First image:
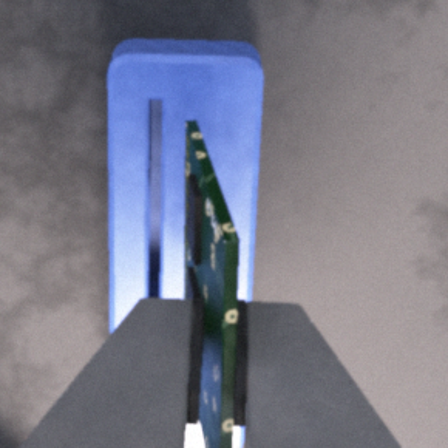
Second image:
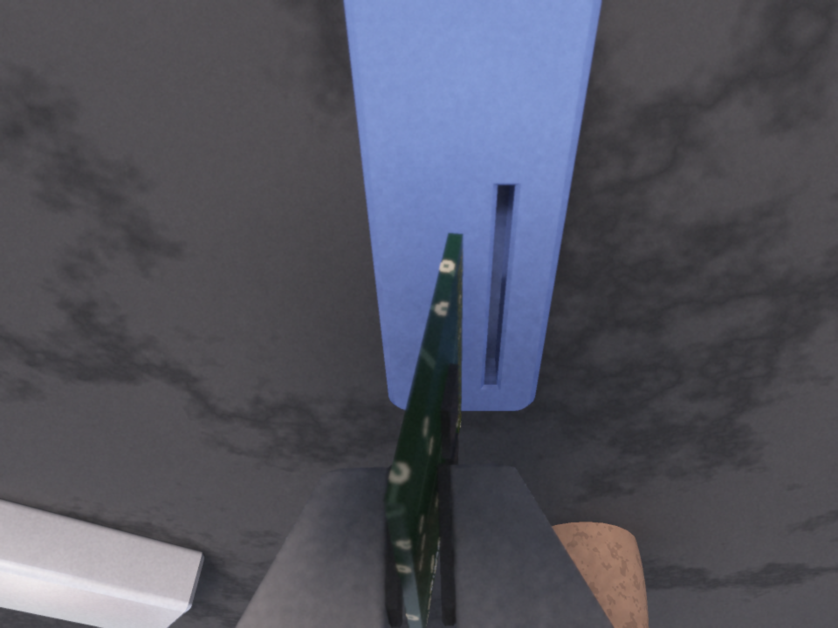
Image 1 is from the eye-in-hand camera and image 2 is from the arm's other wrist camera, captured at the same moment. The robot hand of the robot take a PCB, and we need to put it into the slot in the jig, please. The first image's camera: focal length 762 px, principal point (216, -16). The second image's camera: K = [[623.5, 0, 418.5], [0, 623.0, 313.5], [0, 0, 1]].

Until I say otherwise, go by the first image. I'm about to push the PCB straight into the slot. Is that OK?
No. Swing the PCB's rear end 9° left and 3° farther from the camera, pivoting on its leading end. Move the PCB 6 mm left. Then guide it straight in.
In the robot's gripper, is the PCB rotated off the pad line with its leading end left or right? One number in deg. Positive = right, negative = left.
-12
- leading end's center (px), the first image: (189, 232)
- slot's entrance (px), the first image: (154, 207)
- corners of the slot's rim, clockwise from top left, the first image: (148, 100), (162, 101), (159, 305), (147, 305)
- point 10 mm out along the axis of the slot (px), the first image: (150, 246)
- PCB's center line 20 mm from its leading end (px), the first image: (212, 321)
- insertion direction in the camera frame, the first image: [-0.01, -0.29, 0.96]
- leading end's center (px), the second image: (456, 341)
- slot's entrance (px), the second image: (497, 303)
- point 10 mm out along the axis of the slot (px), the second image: (502, 360)
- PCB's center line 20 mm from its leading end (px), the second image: (428, 485)
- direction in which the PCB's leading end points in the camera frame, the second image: [0.19, -0.74, 0.65]
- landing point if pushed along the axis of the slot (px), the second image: (455, 304)
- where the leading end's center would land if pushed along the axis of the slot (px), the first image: (190, 207)
